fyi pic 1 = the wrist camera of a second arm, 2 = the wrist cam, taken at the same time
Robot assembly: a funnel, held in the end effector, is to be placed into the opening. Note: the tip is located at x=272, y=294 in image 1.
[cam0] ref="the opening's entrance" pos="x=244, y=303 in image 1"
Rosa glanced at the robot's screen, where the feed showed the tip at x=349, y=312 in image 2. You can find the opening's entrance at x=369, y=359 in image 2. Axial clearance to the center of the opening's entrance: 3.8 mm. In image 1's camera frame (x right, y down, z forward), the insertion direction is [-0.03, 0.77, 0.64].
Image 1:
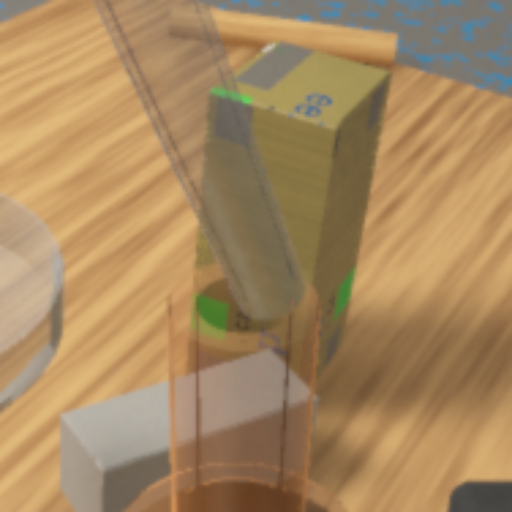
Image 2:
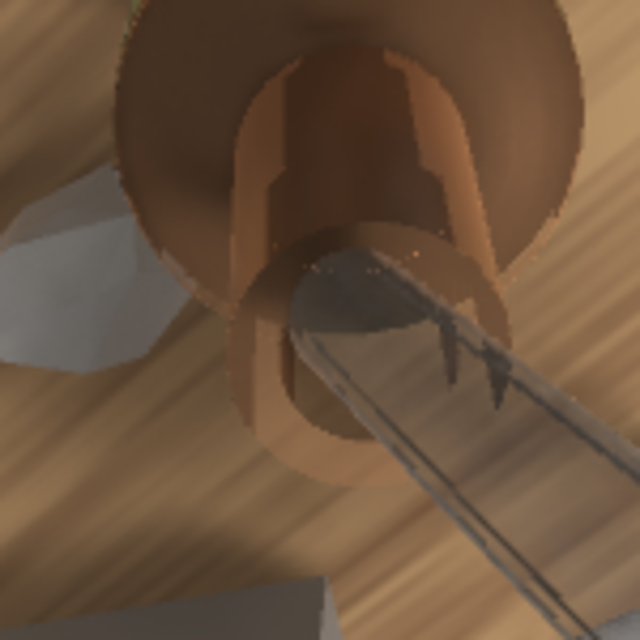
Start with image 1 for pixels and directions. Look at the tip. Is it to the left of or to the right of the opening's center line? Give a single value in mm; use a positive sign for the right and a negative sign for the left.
2.7

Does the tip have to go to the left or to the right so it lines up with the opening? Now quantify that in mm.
Left, 2.7 mm

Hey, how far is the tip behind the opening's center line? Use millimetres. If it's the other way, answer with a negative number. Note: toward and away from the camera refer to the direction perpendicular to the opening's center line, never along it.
-3.6

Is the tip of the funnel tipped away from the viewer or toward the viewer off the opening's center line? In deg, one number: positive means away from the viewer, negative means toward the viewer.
9

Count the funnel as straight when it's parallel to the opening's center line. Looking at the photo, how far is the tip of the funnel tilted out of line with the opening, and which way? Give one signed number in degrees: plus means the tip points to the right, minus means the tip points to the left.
18°

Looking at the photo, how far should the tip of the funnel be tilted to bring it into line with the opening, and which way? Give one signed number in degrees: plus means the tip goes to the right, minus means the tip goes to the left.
-18°

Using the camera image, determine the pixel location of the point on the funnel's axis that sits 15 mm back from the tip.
x=222, y=172

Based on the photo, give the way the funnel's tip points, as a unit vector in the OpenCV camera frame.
[0.29, 0.64, 0.71]

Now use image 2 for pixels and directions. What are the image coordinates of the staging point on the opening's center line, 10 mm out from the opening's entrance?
x=376, y=443

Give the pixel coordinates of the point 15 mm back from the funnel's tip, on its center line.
x=475, y=426

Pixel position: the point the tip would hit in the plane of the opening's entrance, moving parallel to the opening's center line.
x=347, y=283

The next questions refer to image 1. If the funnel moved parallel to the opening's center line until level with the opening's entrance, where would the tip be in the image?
x=270, y=326

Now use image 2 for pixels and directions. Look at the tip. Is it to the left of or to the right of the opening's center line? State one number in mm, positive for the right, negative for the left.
-0.8

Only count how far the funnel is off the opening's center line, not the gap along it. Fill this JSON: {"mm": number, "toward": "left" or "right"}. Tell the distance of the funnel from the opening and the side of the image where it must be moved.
{"mm": 0.8, "toward": "right"}

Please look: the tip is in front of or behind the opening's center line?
In front
